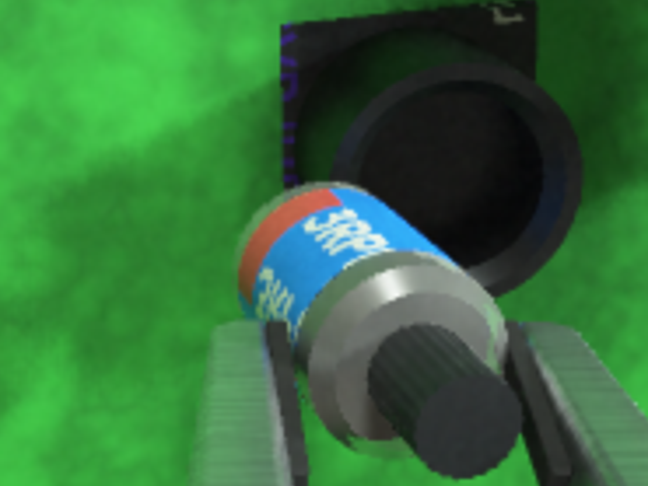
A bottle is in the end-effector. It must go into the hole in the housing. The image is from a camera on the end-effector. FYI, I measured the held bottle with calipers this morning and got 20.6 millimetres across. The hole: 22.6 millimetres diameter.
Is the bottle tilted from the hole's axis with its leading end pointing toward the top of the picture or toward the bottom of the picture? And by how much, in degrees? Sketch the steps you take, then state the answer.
Leading end at (312, 261)
30 mm back along its center line: (411, 366)
If it were straight, that would be at (377, 371)
The difference has a component of 3.6 px toward the top of the picture
At about 9.43 px/mm, that's 3.6 / 9.43 = 0.4 mm
Its back end leans asin(0.4 / 30) = 1° that way, so its leading end points toward the bottom of the picture
Final answer: Down, 1 degree

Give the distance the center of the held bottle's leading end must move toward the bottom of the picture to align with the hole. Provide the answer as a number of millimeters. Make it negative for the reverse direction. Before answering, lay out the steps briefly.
Leading end at (312, 261), hole at (455, 189)
Gap along the axis ≈ 3.3 mm
Pushed straight in, it lands at (306, 251)
Its miss has a component of 58.7 px toward the bottom of the picture
Scale that way ≈ 8.02 px/mm
Offset = 58.7 / 8.02 = 7.3 mm
Final answer: -7.3

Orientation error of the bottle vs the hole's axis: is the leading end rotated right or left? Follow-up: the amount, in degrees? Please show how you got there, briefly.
Leading end at (312, 261)
30 mm back along its center line: (411, 366)
If it were straight, that would be at (377, 371)
The difference has a component of 33.6 px right
At about 10.13 px/mm, that's 33.6 / 10.13 = 3.3 mm
Its back end leans asin(3.3 / 30) = 6° that way, so its leading end points left
Final answer: Left, 6 degrees

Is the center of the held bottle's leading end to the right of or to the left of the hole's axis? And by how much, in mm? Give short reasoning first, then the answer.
Leading end at (312, 261), hole at (455, 189)
Gap along the axis ≈ 3.3 mm
Pushed straight in, it lands at (306, 251)
Its miss has a component of 145.7 px left
Scale that way ≈ 8.36 px/mm
Offset = 145.7 / 8.36 = 17.4 mm
Final answer: Left, 17.4 mm

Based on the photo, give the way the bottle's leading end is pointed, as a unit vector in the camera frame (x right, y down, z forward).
[-0.19, -0.28, 0.94]

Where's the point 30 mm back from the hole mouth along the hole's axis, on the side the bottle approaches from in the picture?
(548, 283)

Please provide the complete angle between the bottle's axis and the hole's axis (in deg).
6 degrees
